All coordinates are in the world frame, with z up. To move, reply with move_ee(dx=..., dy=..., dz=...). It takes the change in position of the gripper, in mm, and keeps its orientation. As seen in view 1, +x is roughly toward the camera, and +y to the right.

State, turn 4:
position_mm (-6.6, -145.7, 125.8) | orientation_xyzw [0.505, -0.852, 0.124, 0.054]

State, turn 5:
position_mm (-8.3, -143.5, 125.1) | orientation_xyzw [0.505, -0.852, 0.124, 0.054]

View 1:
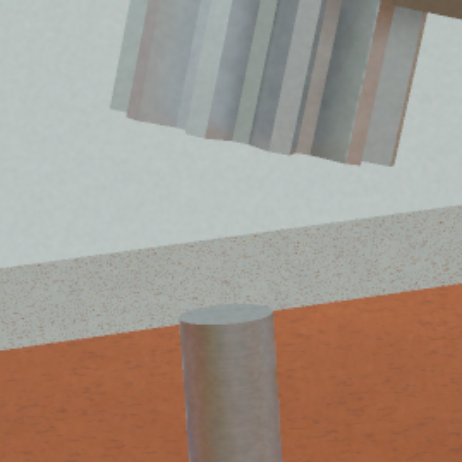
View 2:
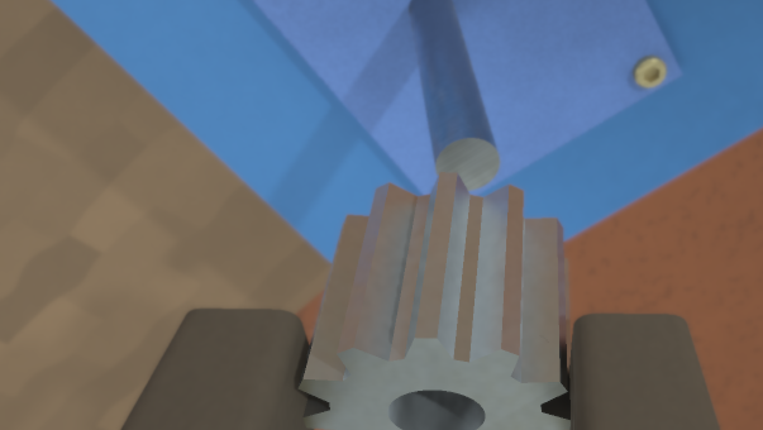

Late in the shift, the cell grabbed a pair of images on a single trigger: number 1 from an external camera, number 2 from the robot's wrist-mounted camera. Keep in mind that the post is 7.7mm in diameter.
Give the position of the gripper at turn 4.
(-6.6, -145.7, 125.8)
